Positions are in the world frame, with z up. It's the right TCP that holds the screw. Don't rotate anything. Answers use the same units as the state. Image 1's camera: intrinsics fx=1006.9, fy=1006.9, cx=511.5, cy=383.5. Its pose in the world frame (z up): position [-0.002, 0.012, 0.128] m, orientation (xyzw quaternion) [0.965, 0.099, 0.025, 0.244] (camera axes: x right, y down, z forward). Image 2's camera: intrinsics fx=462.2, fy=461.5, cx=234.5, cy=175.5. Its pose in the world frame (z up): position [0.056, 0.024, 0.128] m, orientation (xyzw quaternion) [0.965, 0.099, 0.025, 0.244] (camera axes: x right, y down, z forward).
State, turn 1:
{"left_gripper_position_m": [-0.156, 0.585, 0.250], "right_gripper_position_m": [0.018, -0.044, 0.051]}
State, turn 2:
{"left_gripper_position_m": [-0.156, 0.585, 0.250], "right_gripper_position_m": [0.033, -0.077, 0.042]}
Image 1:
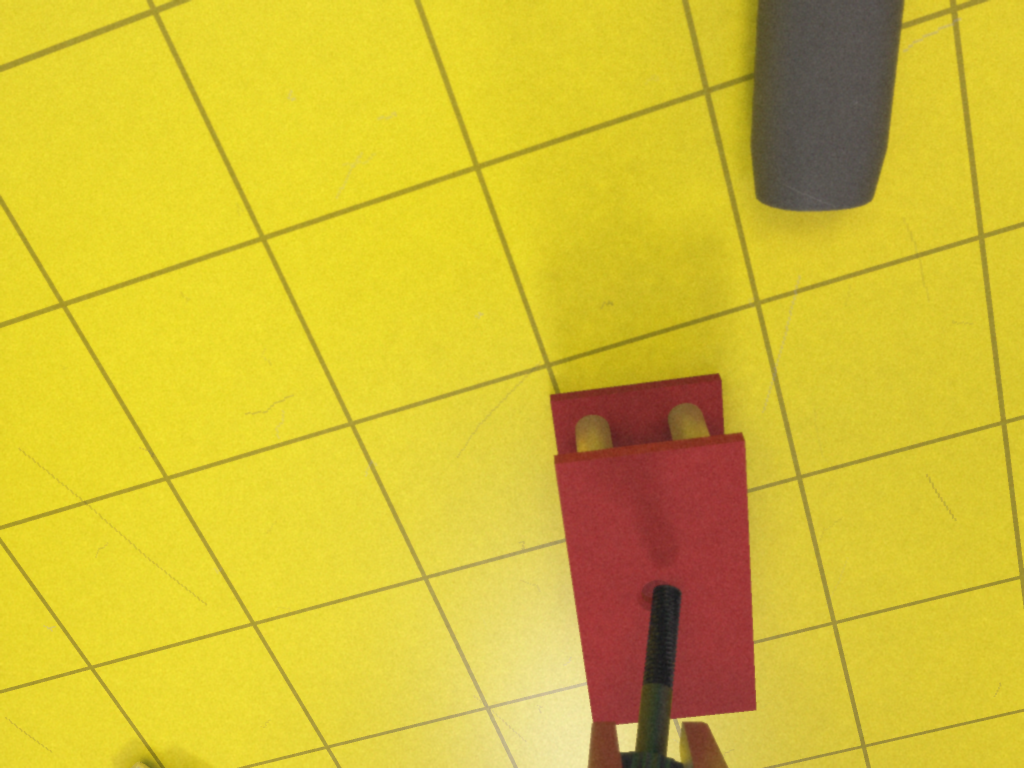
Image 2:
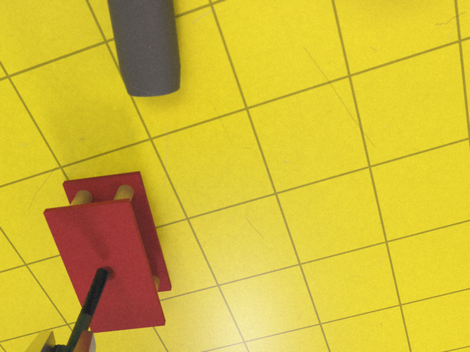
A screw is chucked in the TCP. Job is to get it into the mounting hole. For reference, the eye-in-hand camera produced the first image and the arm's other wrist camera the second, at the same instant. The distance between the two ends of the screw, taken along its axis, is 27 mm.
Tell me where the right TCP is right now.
[0.033, -0.077, 0.042]

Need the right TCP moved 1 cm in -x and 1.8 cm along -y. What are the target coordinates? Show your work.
Now at [0.033, -0.077, 0.042]
Move by [-0.010, -0.018, 0.000]
x: 0.033 - 0.010 = 0.023
y: -0.077 - 0.018 = -0.095
z: 0.042 + 0.000 = 0.042
Answer: [0.023, -0.095, 0.042]

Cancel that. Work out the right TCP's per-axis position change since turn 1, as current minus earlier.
[0.015, -0.033, -0.009]

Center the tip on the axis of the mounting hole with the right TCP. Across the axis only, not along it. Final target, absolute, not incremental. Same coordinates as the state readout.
[0.033, -0.081, 0.042]
